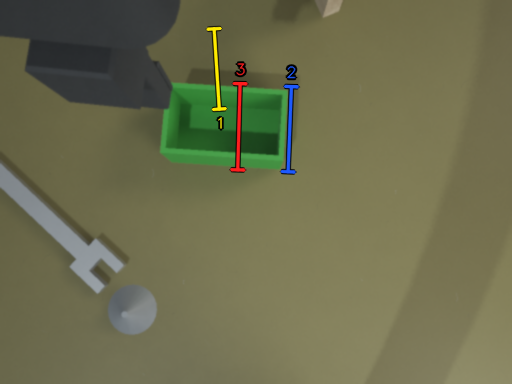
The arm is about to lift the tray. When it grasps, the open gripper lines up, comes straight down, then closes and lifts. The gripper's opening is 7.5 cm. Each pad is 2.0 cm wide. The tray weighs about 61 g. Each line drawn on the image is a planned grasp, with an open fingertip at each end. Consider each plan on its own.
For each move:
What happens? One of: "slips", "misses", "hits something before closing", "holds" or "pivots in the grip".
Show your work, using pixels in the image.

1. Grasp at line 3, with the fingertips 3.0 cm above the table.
Open fingertips: (237, 169) and (240, 83)
Way in: clear.
The fingers overlap it by 1.5 cm from their tips.
Width at the pads: 5.9 cm
Once gripped, the pads press on it head-on.
Weight: about 61 g
Center of mass: (226, 129), 1.1 cm horizontally from the middle of where it's gripped
The pads can hold that.
Answer: holds

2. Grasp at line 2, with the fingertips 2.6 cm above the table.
Open fingertips: (288, 171) and (291, 86)
Way in: clear.
The fingers overlap it by 1.9 cm from their tips.
Width at the pads: 5.8 cm
Once gripped, the pads press on it head-on.
Weight: about 61 g
Center of mass: (226, 129), 4.8 cm horizontally from the middle of where it's gripped
The pads can hold that.
Answer: holds
